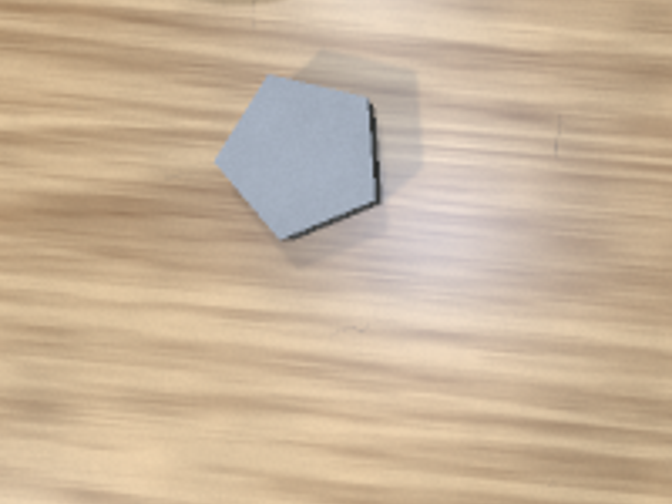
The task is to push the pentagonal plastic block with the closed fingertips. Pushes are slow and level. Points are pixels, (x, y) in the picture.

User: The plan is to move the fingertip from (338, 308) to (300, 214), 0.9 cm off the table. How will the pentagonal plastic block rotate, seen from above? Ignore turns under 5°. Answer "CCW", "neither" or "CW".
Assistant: CW
